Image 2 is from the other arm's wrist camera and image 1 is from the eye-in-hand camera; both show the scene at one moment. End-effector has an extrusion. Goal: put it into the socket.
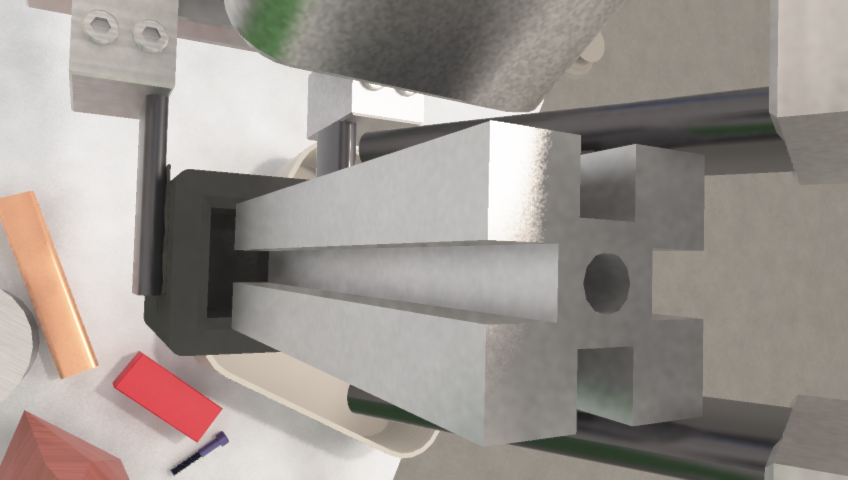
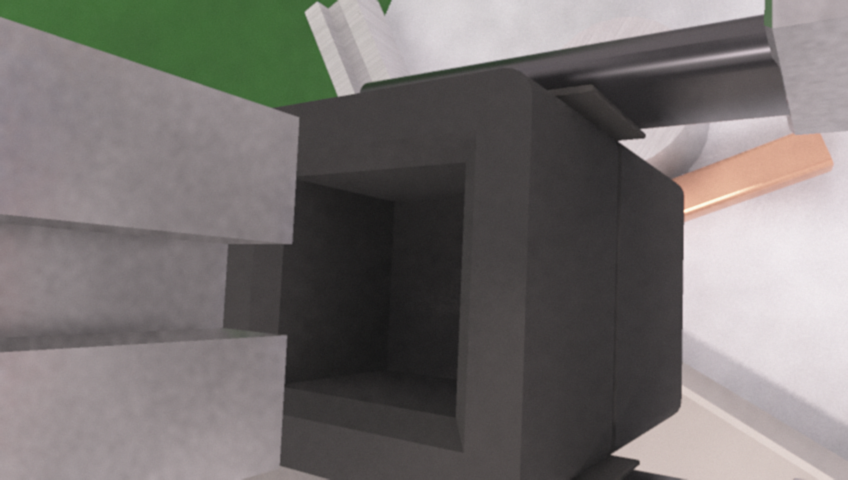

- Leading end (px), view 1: (294, 267)
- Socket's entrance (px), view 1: (266, 263)
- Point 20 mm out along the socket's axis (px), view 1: (298, 265)
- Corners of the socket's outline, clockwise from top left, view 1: (213, 206), (319, 213), (316, 317), (208, 318)
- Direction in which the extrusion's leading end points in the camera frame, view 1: [-0.48, 0.02, 0.88]
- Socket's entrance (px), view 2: (347, 283)
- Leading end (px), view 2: (181, 283)
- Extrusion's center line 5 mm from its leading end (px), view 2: (108, 281)
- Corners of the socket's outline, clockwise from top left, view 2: (272, 173), (453, 157), (442, 421), (259, 387)
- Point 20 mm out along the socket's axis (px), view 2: (131, 273)
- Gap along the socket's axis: 0.016 m
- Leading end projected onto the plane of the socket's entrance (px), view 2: (343, 288)
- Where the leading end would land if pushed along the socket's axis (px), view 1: (269, 266)
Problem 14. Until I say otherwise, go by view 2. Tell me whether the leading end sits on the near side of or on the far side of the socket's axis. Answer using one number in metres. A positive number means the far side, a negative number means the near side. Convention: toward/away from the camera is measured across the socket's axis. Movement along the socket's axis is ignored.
0.000
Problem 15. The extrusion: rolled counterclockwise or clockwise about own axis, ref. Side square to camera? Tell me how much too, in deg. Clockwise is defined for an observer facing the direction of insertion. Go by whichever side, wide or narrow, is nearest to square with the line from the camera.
1.0° clockwise
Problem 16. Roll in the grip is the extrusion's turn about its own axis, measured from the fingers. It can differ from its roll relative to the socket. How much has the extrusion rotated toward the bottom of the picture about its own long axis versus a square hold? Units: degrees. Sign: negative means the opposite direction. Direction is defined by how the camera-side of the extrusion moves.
-1.1
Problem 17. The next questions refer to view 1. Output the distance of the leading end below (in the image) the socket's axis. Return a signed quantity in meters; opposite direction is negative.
0.000
